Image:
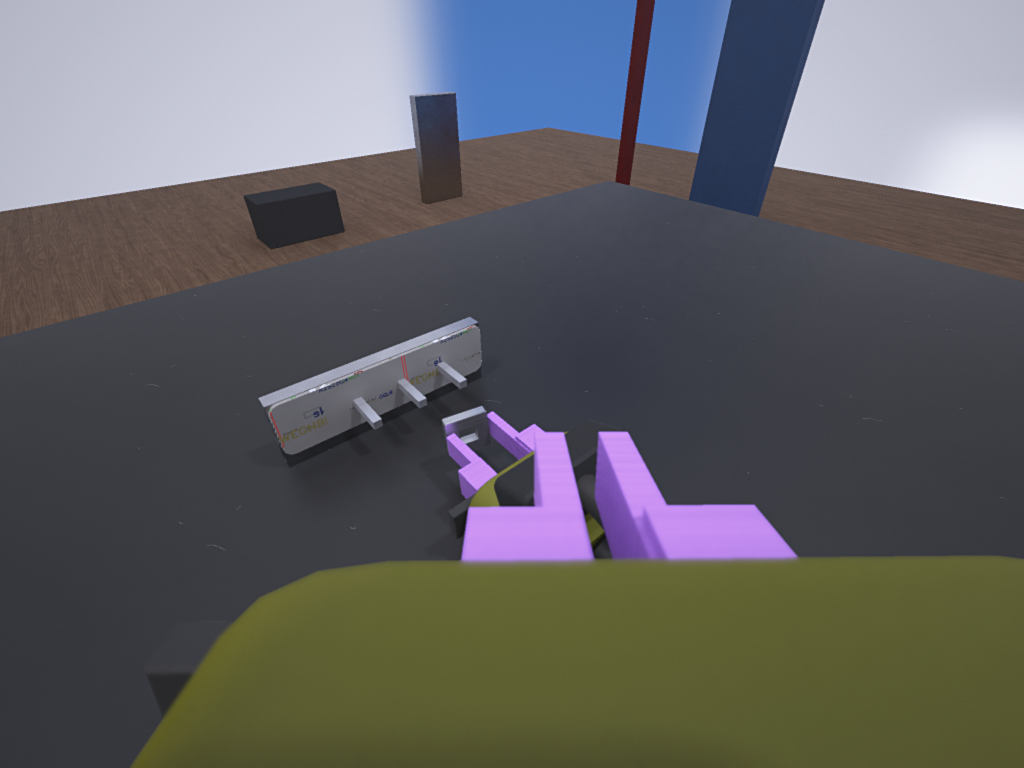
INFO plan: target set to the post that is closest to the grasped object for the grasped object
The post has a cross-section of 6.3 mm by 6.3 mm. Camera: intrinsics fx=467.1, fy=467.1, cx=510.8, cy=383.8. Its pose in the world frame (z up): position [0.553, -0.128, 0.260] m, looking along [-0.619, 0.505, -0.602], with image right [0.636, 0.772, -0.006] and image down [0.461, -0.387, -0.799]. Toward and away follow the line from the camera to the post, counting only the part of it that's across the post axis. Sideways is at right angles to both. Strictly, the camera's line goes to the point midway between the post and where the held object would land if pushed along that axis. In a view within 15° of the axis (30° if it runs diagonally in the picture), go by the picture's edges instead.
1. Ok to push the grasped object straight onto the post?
No. Swing the grasped object's tail end 11 degrees toward the top of the picture and 11 degrees further from the camera, pivoting on its leading end. Roll it 2 degrees clockwise, as seen from its tail end. Shift the grasped object 0.67 cm toward the bottom of the picture and 0.42 cm nearer to the camera. Then push it straight on.

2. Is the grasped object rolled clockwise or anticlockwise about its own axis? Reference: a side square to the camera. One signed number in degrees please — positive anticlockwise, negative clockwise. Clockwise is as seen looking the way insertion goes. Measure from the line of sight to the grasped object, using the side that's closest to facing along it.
-16

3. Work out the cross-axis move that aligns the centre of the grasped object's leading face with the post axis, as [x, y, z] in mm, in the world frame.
[0.0, -7.9, 0.4]

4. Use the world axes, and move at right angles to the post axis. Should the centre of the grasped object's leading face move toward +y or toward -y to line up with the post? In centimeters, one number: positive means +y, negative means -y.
-0.79

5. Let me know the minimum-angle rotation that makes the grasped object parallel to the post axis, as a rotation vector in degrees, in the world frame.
[0, 4, 15]

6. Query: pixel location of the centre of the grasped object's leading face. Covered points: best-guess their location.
(465, 428)

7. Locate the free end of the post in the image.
(423, 403)

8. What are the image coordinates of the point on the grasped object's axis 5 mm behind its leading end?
(467, 433)

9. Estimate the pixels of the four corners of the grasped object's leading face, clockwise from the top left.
(441, 419), (482, 405), (487, 438), (448, 452)

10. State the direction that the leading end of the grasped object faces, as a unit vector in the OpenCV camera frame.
[-0.41, -0.50, 0.76]

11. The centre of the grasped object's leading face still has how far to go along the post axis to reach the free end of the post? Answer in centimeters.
4.17 cm
